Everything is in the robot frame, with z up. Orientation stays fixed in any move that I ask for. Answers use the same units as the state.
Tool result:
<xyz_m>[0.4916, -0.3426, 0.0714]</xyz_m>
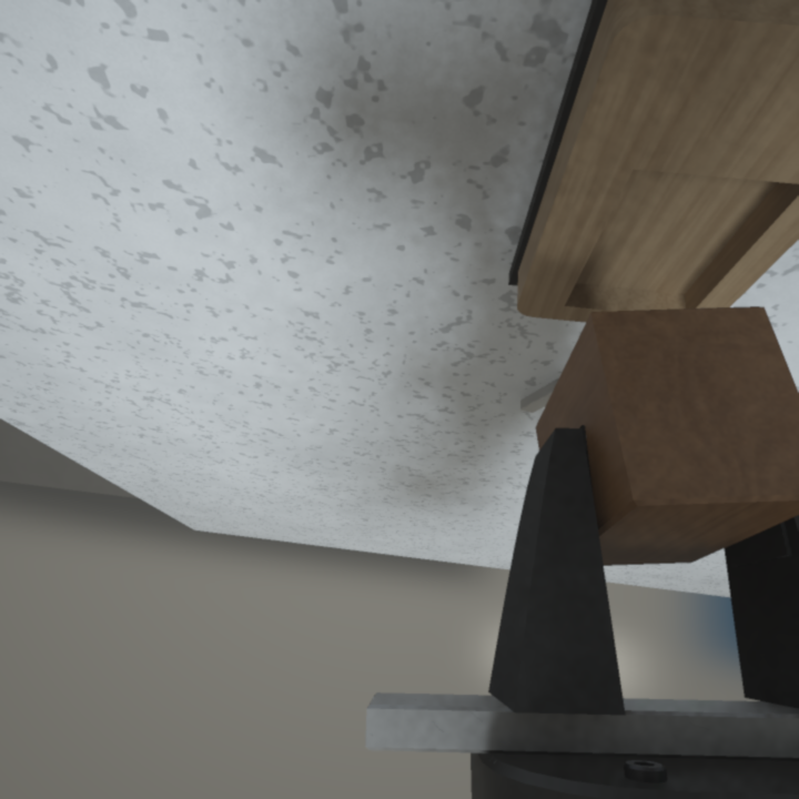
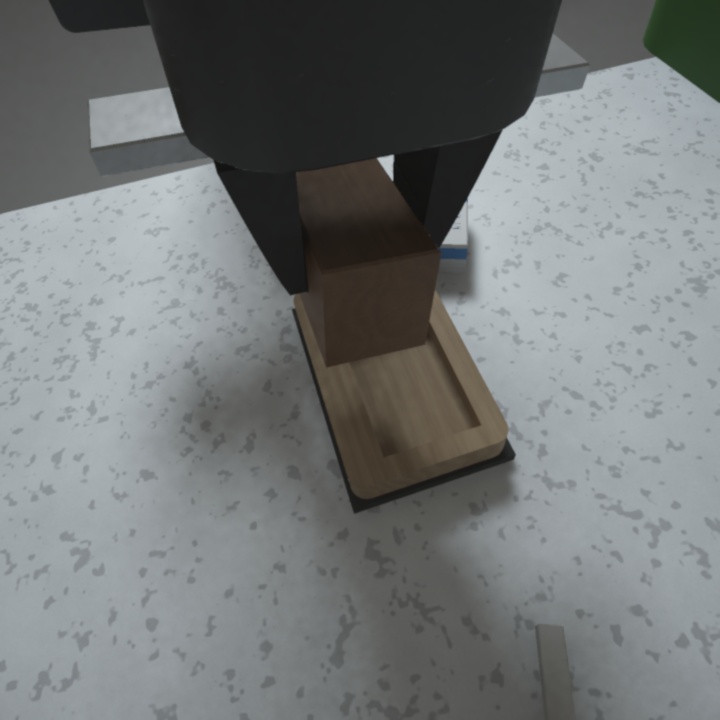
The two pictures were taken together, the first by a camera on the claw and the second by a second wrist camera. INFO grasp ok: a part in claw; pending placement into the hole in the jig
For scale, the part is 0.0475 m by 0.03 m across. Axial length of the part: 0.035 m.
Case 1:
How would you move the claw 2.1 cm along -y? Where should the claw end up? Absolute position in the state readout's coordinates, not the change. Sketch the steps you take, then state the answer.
Now at [0.4916, -0.3426, 0.0714]
Move by [0.0000, -0.0210, 0.0000]
x: 0.4916 + 0.0000 = 0.4916
y: -0.3426 - 0.0210 = -0.3636
z: 0.0714 + 0.0000 = 0.0714
So: [0.4916, -0.3636, 0.0714]

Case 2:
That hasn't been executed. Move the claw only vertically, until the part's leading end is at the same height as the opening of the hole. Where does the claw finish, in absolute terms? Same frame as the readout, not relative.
[0.4916, -0.3426, 0.0323]
